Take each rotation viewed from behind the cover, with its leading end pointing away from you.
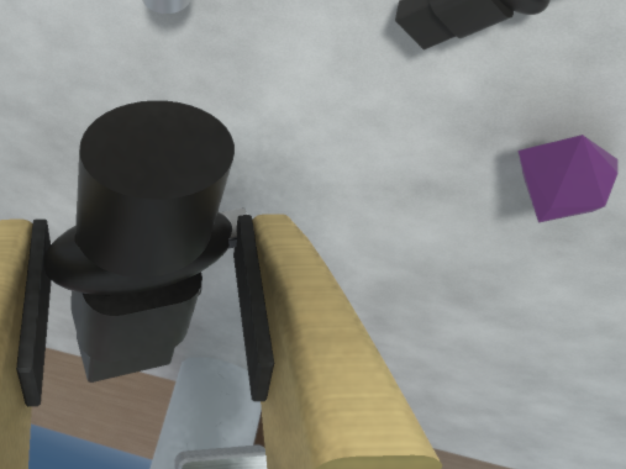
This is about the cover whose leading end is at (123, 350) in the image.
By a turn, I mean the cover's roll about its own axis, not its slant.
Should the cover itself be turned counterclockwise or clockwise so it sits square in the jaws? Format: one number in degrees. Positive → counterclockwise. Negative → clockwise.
-15

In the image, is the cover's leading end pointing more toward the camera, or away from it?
away
